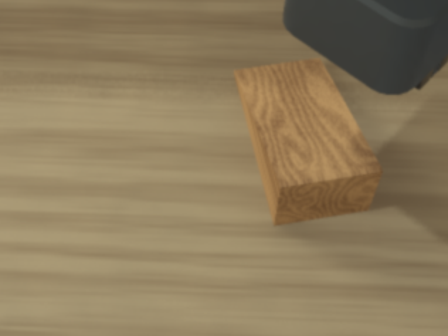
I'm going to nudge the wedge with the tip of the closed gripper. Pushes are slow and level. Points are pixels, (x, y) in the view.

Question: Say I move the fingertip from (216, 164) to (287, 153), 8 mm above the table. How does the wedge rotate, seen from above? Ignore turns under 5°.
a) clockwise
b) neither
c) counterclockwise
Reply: b
